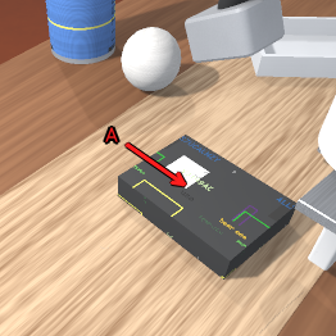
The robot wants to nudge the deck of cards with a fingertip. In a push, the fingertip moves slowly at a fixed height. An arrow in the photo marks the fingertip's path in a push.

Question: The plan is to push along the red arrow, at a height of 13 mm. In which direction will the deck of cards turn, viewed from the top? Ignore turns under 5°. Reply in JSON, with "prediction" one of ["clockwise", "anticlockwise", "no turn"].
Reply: {"prediction": "no turn"}
